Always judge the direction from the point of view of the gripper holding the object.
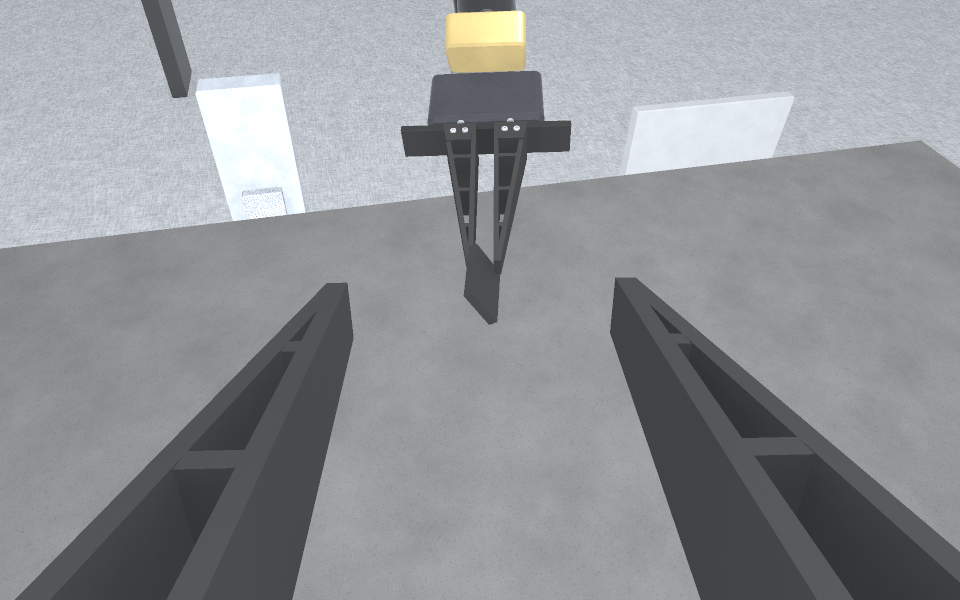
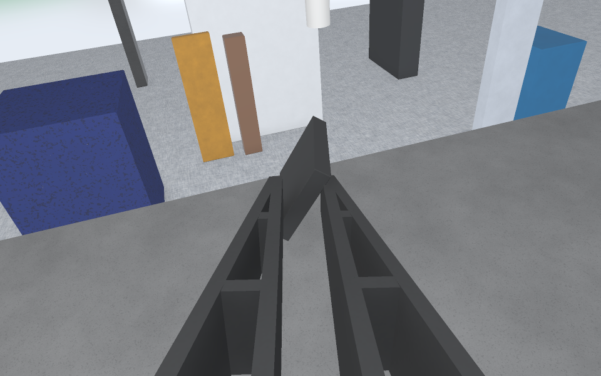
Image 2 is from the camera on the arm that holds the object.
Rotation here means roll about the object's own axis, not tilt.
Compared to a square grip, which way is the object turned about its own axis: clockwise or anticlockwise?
Clockwise
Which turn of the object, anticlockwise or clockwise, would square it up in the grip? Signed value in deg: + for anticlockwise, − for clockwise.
+28
